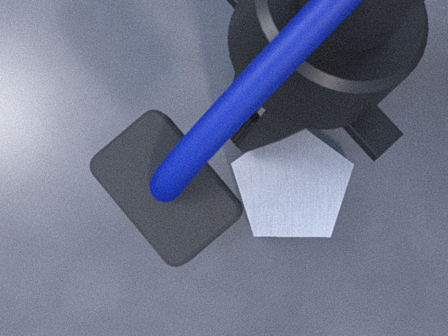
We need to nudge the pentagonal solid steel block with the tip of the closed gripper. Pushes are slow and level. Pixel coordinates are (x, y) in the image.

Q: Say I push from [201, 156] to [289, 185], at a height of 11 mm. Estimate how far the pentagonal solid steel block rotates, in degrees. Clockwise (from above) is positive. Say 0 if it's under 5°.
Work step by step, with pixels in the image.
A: In the image, it goes mostly right.
The center of mass is at [291, 184].
The push's line passes through the center of mass.
Pushing right, through the center of mass, slides it with almost no turn.
Answer: 0
